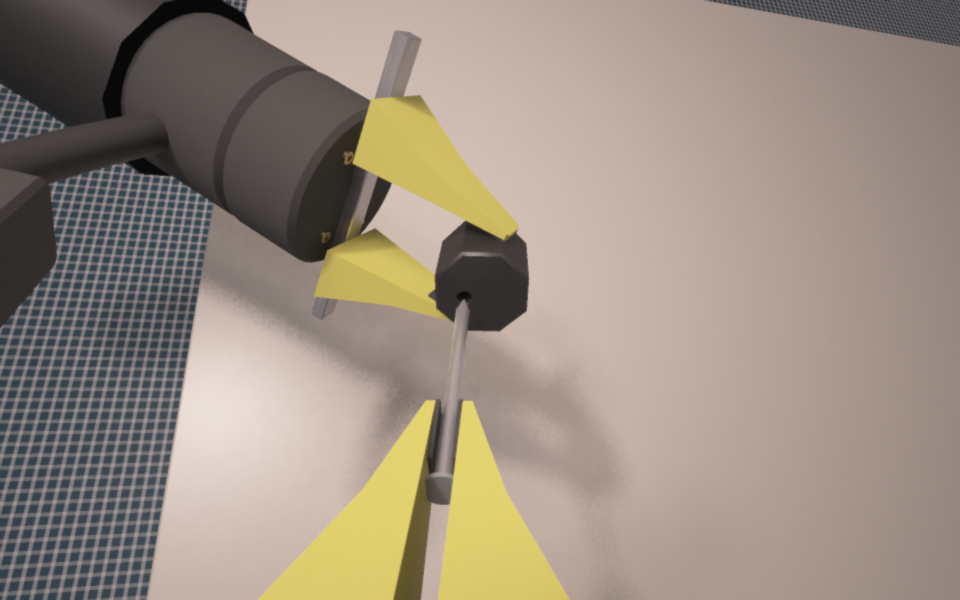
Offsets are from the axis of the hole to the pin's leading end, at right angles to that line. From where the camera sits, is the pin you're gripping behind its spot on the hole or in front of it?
In front
